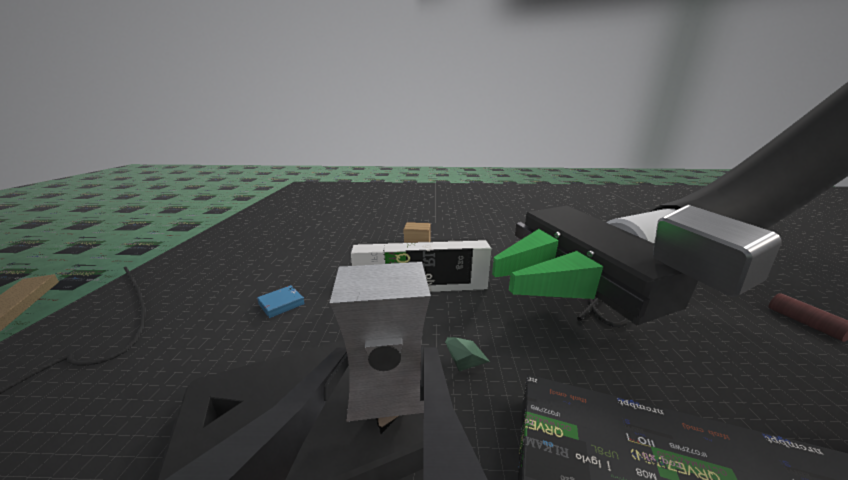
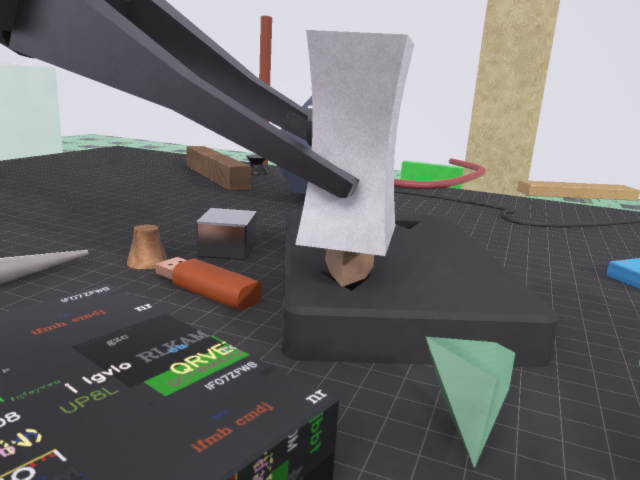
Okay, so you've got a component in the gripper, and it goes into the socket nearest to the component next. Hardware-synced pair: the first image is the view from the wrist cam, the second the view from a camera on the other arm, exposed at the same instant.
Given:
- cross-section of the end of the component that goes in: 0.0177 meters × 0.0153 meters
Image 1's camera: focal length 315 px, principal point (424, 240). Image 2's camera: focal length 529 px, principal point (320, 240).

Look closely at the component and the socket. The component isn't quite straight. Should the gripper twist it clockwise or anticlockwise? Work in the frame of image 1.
anticlockwise

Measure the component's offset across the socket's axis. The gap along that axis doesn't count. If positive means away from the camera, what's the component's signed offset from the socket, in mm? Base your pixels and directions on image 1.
-0.6 mm

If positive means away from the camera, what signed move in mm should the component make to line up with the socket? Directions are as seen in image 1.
+0.6 mm

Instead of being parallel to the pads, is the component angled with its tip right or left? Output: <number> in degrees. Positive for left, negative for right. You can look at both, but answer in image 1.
0.0

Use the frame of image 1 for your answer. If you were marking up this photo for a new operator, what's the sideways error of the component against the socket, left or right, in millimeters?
Right, 1.5 mm

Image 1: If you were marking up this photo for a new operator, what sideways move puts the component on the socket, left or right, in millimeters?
Left, 1.5 mm
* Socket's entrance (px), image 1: (386, 413)
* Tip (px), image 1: (389, 414)
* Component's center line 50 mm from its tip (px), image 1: (384, 338)
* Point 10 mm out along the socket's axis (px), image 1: (385, 400)
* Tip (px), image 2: (345, 279)
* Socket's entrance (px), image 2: (348, 278)
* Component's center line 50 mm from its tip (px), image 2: (357, 137)
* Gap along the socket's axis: 0.2 mm
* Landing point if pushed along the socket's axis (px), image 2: (345, 279)
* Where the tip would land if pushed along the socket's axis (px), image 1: (389, 414)

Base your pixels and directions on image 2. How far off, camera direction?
1.5 mm too close to the camera.
